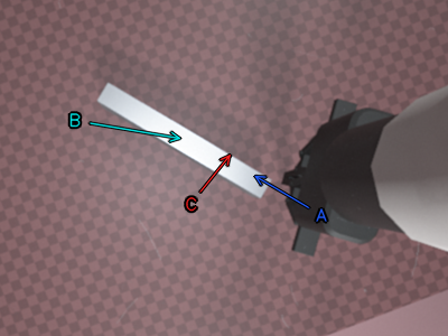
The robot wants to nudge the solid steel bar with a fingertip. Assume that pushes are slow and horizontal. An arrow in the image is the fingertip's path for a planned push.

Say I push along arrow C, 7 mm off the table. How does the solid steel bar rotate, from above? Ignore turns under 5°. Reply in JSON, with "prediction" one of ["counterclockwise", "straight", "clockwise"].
{"prediction": "counterclockwise"}
